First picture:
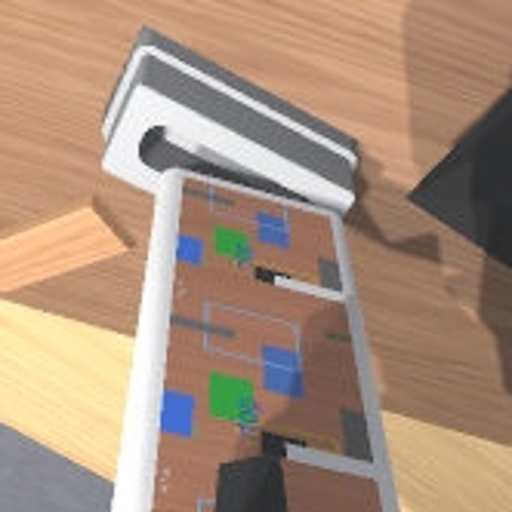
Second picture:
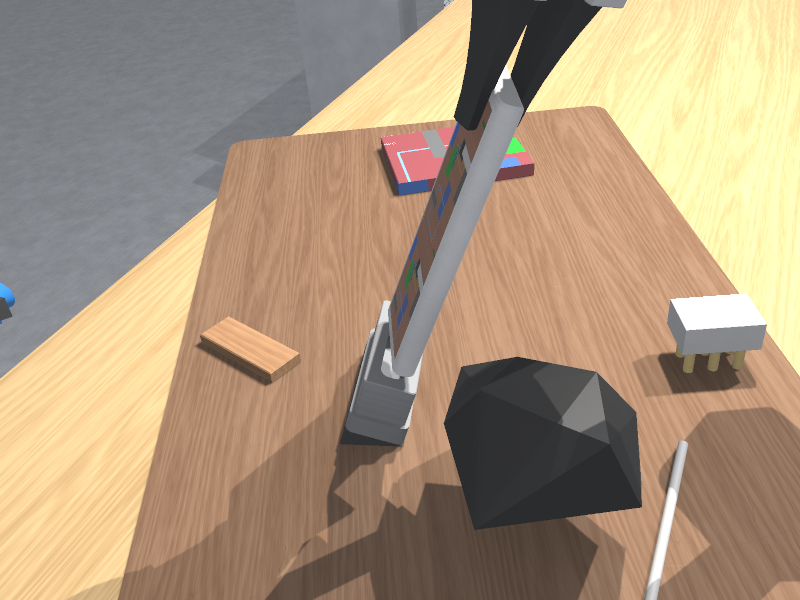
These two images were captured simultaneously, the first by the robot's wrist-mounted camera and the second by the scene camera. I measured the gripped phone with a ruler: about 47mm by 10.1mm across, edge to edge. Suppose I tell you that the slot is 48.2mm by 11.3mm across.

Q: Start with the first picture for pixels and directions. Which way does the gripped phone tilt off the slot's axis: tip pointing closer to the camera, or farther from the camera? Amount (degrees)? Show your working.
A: Tip at (251, 207)
50 mm back along its center line: (254, 311)
If it were straight, that would be at (251, 321)
The difference has a component of 9.6 px closer to the camera
At about 4.04 px/mm, that's 9.6 / 4.04 = 2.4 mm
Its back end leans asin(2.4 / 50) = 3° that way, so its tip points farther from the camera
So: farther, 3°
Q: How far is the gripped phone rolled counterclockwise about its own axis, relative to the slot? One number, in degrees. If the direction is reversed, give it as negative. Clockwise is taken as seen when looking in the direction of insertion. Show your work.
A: Across its tip, its midline runs from (163, 182) to (336, 230)
Matched to the slot, that would run from (169, 166) to (328, 245)
So it's rolled about 11° counterclockwise
So: 11
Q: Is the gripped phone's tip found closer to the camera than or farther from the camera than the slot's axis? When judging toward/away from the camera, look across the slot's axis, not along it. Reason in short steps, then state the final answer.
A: The first picture: tip at (251, 207), slot at (229, 183)
The second picture: tip at (399, 342), slot at (399, 343)
Let g be the gap along the axis, d the offset away from the first picture's camera, and s the offset to the right in the first picture
s ≈ 5.5 mm
In the first picture it looks 5.5 mm out along the axis: 0.44 g + 0.9 d - 0.02 s = 5.5
In the second picture it looks 0.9 mm out along the axis: 0.77 g - 0.33 d - 0.54 s = 0.9
Solving: g = 6.4 mm, d = 3.1 mm
So: farther
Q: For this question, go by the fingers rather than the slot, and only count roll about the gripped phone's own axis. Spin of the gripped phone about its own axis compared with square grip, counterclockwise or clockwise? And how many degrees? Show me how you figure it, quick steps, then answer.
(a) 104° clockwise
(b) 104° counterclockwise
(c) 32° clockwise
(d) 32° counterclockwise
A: Across its tip, its midline runs from (163, 182) to (336, 230)
Square in the fingers, that would run from (165, 229) to (340, 184)
So it's rolled about 32° clockwise
So: c
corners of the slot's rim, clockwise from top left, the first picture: (150, 118), (323, 206), (300, 241), (132, 159)
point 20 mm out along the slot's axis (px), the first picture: (228, 222)
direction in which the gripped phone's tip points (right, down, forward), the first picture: [0.01, -0.67, 0.74]
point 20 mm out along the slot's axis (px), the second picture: (409, 311)
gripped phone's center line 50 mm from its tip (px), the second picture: (434, 254)
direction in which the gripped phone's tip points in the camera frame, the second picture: [-0.29, 0.76, 0.58]
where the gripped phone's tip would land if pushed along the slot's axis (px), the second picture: (396, 352)
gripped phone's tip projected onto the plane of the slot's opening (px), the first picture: (251, 194)
